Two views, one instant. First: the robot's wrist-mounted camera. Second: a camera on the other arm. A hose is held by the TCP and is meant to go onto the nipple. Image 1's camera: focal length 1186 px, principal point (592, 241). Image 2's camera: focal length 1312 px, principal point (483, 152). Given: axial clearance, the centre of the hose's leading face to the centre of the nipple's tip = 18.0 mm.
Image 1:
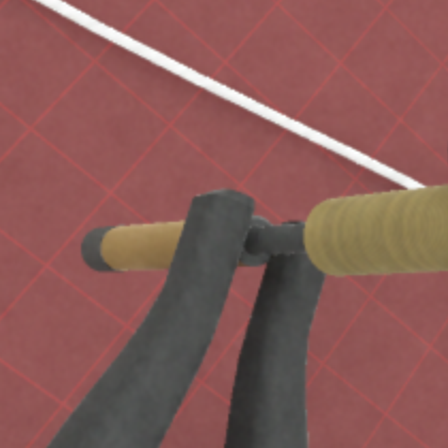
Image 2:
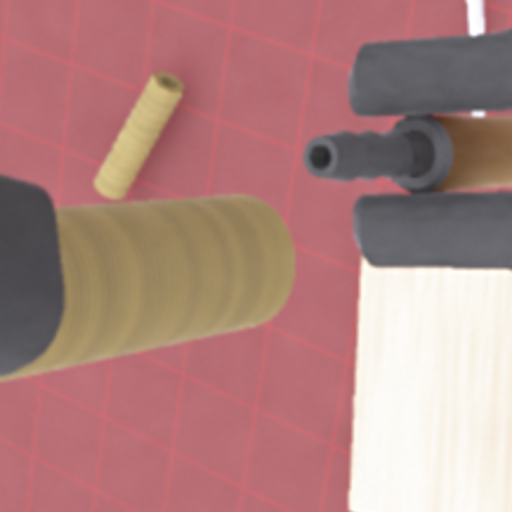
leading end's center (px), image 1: (336, 237)
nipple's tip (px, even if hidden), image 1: (319, 237)
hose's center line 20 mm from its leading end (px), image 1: (424, 229)
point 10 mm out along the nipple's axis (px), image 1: (356, 234)
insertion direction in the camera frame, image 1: [-0.73, 0.03, 0.69]
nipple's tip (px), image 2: (320, 157)
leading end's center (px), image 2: (243, 260)
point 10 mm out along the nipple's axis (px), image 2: (259, 159)
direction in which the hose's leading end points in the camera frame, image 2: [0.46, -0.02, 0.89]
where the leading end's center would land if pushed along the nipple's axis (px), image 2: (357, 243)
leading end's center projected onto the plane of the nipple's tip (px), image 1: (267, 241)
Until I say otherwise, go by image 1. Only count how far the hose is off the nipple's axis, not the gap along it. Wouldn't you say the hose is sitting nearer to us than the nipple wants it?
Yes
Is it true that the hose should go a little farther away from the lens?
Yes
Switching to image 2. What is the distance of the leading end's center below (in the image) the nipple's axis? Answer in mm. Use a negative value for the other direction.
8.6
